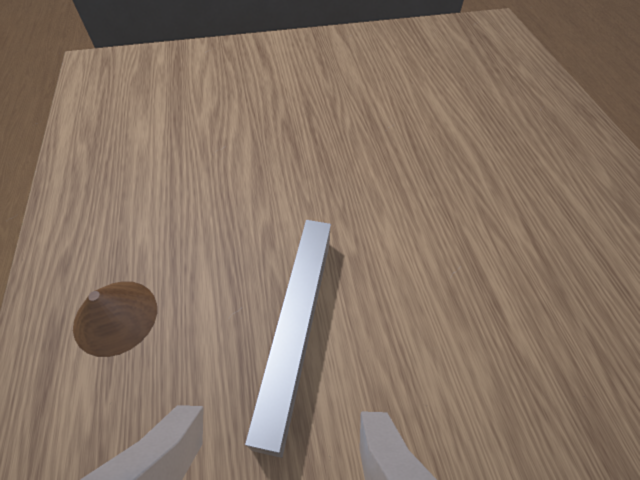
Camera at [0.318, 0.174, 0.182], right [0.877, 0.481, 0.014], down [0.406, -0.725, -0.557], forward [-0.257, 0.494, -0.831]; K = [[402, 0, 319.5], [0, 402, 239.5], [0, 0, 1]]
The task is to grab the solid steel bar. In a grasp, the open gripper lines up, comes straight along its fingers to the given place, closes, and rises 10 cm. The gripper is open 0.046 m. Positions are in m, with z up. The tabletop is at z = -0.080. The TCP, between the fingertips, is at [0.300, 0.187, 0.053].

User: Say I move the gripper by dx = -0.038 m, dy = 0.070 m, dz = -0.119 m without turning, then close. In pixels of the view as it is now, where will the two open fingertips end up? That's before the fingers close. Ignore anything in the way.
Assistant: [265, 324] and [336, 326]

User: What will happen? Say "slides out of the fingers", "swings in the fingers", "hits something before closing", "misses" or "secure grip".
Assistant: secure grip

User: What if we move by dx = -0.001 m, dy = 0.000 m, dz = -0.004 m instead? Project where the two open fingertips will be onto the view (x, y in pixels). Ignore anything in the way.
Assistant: [202, 426] and [355, 431]

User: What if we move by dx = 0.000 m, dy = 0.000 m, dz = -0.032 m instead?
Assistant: [223, 441] and [351, 445]

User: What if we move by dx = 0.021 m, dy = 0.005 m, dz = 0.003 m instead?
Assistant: [273, 446] and [438, 451]

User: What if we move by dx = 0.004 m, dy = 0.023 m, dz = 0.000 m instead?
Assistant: [257, 364] and [402, 369]

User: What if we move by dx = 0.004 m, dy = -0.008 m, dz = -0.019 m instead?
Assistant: [210, 468] and [354, 473]

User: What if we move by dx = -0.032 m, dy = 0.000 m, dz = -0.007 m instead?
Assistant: [130, 379] and [270, 383]

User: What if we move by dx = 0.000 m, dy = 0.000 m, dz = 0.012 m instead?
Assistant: [192, 418] and [364, 423]
